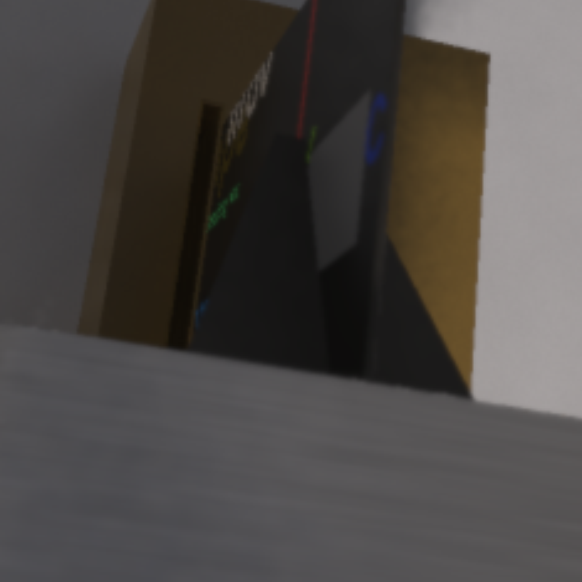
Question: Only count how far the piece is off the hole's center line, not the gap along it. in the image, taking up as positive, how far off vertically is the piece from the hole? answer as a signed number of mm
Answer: -4.5 mm
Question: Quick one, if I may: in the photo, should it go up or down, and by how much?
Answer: Up, 4.5 mm
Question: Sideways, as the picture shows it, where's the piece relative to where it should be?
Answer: Too far right
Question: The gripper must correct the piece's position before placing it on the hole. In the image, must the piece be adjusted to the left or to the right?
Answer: To the left
